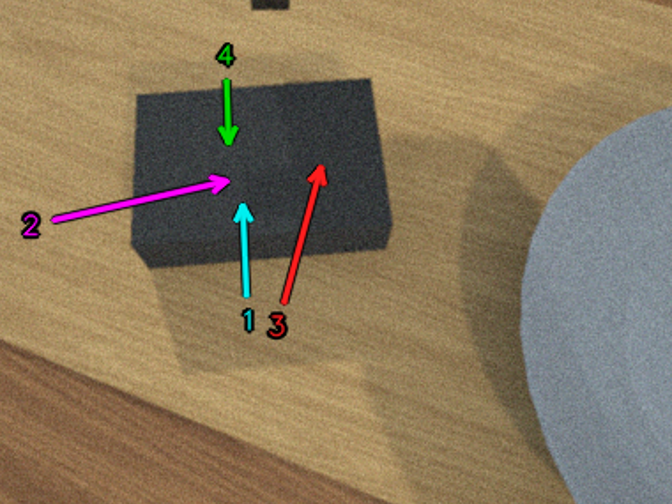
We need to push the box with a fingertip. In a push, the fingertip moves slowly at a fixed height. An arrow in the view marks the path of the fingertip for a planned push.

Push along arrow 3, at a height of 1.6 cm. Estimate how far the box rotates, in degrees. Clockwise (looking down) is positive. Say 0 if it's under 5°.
-26
